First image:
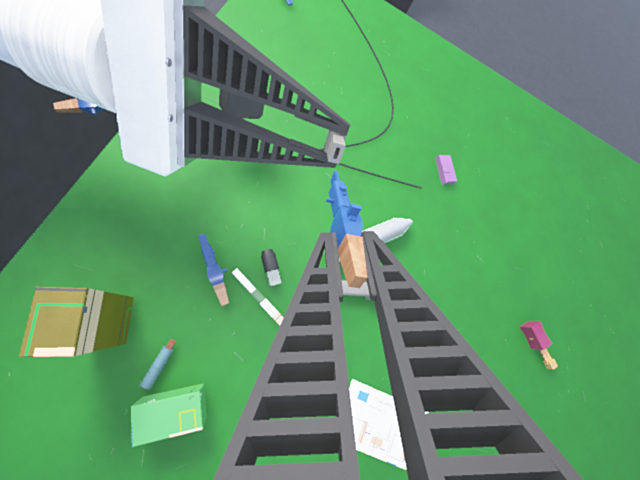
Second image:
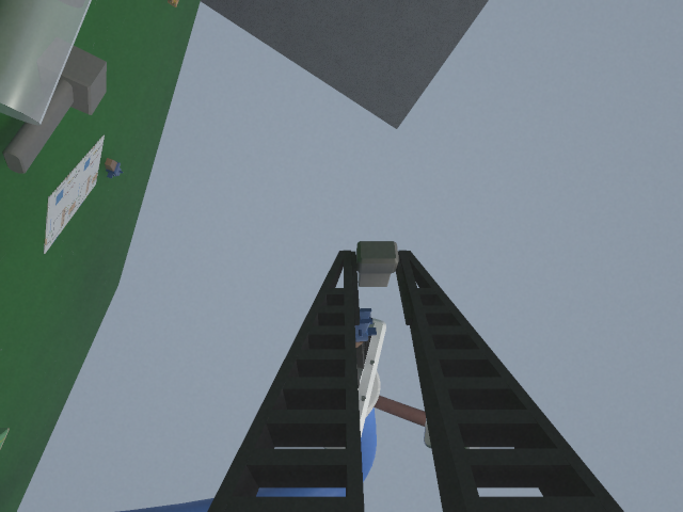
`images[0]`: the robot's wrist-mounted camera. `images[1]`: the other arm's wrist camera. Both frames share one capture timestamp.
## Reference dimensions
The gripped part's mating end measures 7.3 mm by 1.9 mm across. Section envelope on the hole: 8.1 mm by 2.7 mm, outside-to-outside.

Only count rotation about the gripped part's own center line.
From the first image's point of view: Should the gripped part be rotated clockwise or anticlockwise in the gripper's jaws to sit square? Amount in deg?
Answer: 20 deg anticlockwise
